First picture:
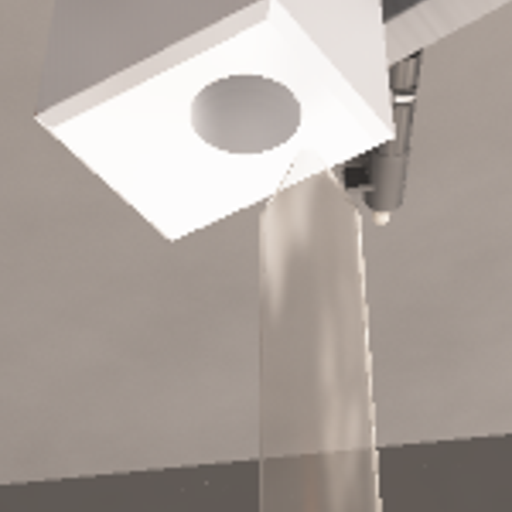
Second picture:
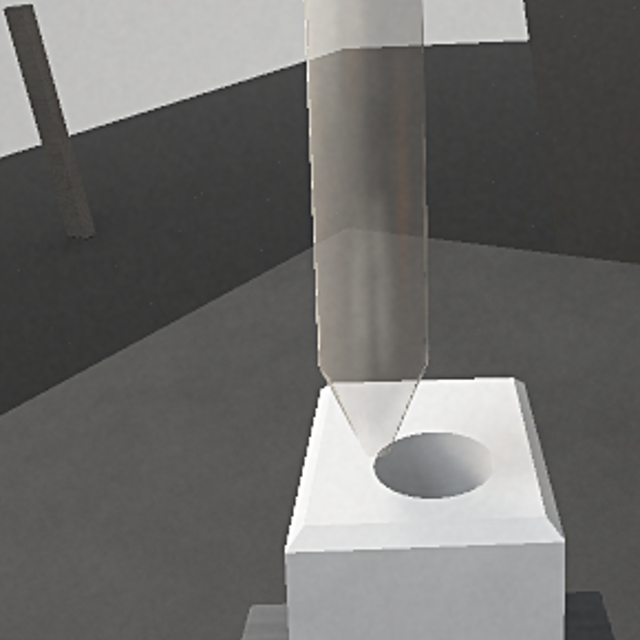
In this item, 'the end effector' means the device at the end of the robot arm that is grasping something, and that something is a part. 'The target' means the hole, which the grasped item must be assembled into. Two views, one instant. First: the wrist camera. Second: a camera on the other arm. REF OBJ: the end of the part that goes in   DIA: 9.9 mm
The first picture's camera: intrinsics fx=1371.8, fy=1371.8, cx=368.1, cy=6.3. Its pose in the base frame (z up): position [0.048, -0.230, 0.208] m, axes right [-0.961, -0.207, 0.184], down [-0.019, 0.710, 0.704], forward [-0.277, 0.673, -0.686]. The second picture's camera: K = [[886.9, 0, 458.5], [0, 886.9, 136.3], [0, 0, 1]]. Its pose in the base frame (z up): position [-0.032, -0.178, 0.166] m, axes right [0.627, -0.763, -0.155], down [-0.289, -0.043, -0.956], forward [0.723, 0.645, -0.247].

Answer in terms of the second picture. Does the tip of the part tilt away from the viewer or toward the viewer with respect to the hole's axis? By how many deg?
0°

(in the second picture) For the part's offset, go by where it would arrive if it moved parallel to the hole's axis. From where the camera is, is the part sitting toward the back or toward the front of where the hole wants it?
front

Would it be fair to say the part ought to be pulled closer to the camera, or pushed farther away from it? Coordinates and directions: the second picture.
pushed
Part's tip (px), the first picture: (308, 156)
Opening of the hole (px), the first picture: (245, 115)
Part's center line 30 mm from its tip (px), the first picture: (316, 404)
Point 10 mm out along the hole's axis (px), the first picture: (244, 185)
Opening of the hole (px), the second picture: (434, 463)
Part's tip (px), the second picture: (376, 449)
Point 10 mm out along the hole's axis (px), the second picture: (432, 368)
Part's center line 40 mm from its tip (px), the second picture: (364, 13)
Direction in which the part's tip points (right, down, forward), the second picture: [0.01, 0.98, 0.19]
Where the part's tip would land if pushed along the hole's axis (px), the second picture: (377, 490)
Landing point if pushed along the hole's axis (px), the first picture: (307, 128)

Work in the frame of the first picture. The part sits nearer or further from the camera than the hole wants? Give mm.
Further, 2.1 mm.
